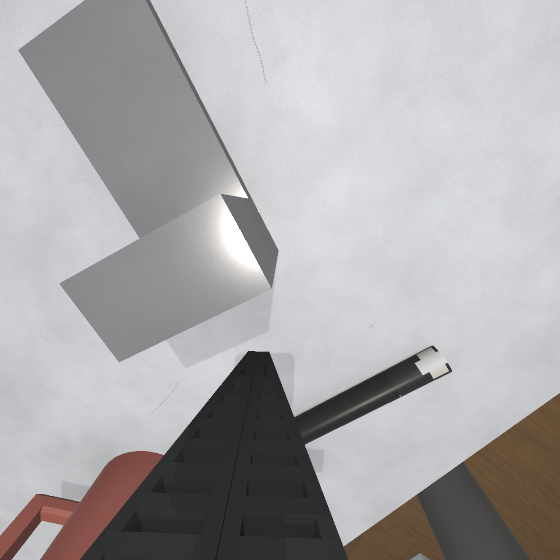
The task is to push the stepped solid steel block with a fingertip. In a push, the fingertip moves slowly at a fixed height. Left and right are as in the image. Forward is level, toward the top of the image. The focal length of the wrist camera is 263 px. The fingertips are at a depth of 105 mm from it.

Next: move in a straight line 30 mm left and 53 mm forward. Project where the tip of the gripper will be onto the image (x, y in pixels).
(168, 234)

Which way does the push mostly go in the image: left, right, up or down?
up

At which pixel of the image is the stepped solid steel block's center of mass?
(178, 206)

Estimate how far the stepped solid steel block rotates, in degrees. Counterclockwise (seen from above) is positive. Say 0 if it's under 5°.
0
